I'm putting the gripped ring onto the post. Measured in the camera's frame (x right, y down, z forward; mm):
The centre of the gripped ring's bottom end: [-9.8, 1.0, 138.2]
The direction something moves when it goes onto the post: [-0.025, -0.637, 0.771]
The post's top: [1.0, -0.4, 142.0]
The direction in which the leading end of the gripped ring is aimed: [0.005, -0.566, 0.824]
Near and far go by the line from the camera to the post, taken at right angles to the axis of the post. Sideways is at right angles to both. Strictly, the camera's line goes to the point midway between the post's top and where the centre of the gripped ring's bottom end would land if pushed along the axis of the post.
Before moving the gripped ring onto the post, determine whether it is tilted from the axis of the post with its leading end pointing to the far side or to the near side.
Far side

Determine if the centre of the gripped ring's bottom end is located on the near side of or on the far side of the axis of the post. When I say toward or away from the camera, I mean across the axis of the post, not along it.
Near side

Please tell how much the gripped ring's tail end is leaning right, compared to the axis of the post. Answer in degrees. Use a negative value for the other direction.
-1.8

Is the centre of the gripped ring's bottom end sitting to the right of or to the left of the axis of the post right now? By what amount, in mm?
Left, 11.0 mm
